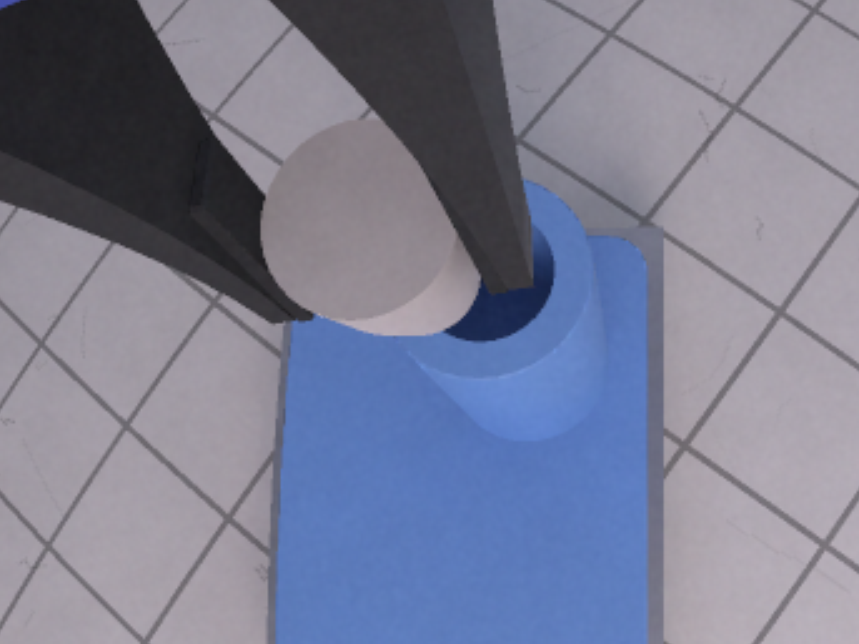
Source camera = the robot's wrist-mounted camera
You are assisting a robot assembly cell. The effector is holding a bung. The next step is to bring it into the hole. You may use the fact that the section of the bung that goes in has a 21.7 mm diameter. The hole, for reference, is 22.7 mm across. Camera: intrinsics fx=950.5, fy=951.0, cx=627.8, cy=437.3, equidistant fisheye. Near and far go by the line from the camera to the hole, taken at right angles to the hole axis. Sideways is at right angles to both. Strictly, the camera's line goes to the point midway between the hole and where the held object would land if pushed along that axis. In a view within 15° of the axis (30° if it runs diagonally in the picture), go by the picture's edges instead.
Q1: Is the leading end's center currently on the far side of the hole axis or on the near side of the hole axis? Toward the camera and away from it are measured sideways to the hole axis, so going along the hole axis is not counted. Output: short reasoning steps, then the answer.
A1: Leading end at (421, 275), hole at (483, 273)
Gap along the axis ≈ 16.6 mm
Pushed straight in, it lands at (445, 310)
Its miss has a component of 12.1 px to the near side
Scale that way ≈ 5.84 px/mm
Offset = 12.1 / 5.84 = 2.1 mm
So: Near side
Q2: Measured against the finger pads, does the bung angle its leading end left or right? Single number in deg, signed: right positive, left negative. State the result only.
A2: -4
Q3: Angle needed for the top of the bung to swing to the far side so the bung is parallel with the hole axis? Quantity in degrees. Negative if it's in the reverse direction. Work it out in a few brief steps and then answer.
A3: If it were straight, the bung would be seen about 24° from end-on
It's seen about 18° from end-on
Its top leans 24 - 18 = 6° to the near side, so its leading end points to the far side
So: 6
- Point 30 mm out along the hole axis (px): (445, 196)
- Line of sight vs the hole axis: 22°
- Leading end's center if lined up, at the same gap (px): (464, 234)
